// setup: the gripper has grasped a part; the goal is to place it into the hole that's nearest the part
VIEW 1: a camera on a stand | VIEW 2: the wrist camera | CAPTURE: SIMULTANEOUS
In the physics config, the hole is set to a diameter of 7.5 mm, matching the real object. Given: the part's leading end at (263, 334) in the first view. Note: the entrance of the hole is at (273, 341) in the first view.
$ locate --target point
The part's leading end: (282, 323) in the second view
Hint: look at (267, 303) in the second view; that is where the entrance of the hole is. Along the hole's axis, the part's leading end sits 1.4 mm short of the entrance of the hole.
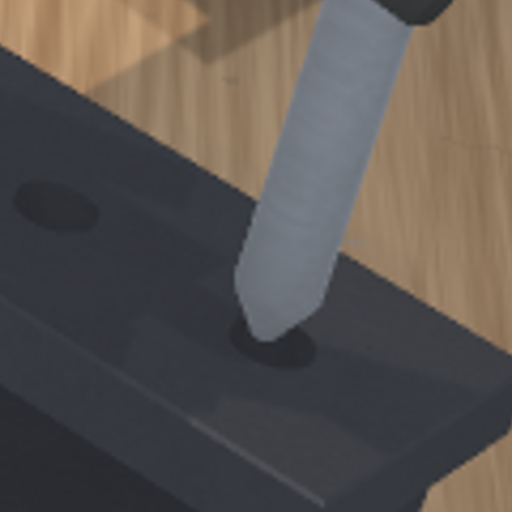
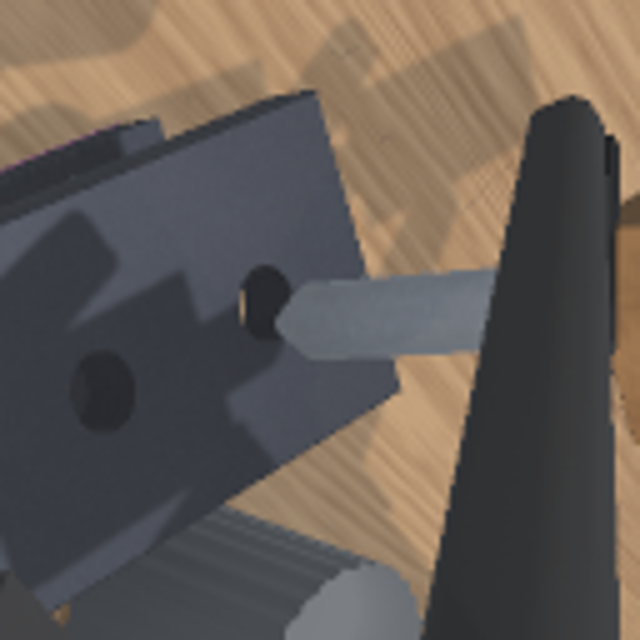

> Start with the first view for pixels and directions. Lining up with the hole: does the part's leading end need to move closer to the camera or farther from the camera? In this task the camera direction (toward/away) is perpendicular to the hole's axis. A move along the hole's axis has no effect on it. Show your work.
The first view: tip at (263, 334), hole at (273, 341)
The second view: tip at (282, 323), hole at (267, 303)
Let g be the gap along the axis, d the offset away from the first view's camera, and s the offset to the right in the first view
s ≈ -0.9 mm
In the first view it looks 0.3 mm out along the axis: 0.86 g + 0.52 d = 0.3
In the second view it looks 1.3 mm out along the axis: 0.71 g - 0.46 d + 0.53 s = 1.3
Solving: g = 1.4 mm, d = -1.7 mm
Answer: farther
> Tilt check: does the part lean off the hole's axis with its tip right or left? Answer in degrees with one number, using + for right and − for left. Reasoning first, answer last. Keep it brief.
Tip at (263, 334)
20 mm back along its center line: (332, 123)
If it were straight, that would be at (334, 124)
The difference has a component of 2.5 px left
At about 12.85 px/mm, that's 2.5 / 12.85 = 0.2 mm
Its tail end leans asin(0.2 / 20) = 1° that way, so its tip points right
Answer: 1
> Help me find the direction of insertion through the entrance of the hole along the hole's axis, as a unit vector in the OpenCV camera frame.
[-0.29, 0.86, 0.41]
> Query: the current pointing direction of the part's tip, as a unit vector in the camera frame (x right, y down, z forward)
[-0.28, 0.87, 0.41]
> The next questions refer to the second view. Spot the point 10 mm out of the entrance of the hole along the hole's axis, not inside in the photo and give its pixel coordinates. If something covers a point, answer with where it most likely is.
(343, 297)
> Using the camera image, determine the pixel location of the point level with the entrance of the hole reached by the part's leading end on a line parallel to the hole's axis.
(272, 324)
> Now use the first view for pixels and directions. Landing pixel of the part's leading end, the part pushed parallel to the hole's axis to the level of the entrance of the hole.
(258, 349)
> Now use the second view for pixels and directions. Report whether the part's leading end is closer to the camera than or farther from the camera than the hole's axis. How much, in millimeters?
0.5 mm farther
